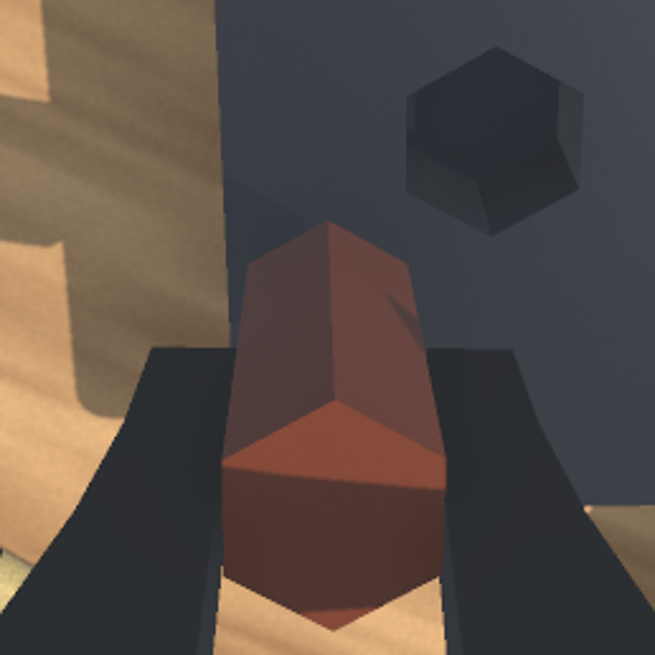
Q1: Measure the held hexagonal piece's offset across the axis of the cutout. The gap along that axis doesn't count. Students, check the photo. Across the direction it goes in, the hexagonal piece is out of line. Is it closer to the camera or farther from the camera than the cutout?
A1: Farther
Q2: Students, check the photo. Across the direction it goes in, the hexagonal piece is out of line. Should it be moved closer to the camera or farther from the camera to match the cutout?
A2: Closer
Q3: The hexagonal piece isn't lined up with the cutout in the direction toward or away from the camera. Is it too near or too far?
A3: Too far
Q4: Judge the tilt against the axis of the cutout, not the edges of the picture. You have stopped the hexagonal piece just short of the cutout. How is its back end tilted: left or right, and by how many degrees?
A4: Right, 2°
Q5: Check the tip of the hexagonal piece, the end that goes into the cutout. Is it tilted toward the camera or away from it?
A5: Away from it
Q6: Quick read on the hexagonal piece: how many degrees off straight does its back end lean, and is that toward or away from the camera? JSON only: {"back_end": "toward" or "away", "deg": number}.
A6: {"back_end": "toward", "deg": 6}
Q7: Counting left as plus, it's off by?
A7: 16 mm
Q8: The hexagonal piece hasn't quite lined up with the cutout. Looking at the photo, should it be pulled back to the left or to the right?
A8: It should be pulled back to the right.
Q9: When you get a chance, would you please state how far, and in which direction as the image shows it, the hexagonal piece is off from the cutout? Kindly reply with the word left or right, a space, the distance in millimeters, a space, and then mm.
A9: left 16 mm
